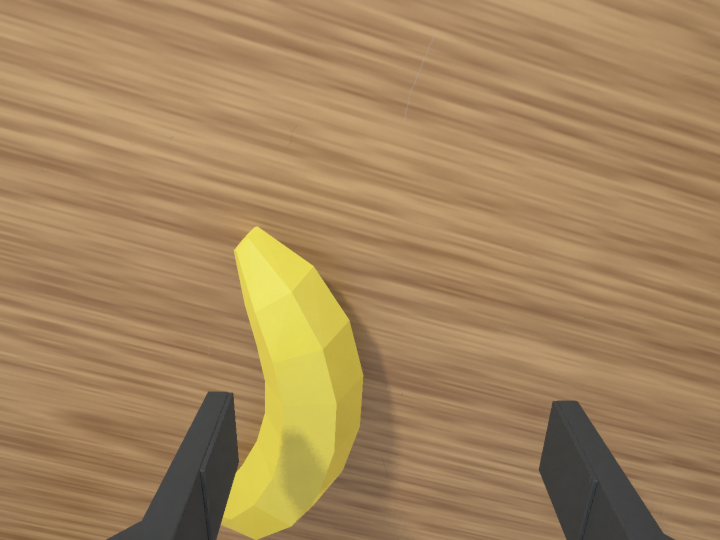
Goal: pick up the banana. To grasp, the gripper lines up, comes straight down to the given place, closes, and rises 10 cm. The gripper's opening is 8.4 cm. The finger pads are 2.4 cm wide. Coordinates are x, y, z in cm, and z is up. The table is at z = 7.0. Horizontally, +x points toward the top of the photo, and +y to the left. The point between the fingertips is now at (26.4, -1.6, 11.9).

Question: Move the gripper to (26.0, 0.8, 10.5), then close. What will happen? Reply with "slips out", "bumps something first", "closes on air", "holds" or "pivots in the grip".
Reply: closes on air

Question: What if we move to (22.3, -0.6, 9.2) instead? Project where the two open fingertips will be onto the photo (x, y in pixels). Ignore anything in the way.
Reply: (235, 469) and (477, 476)
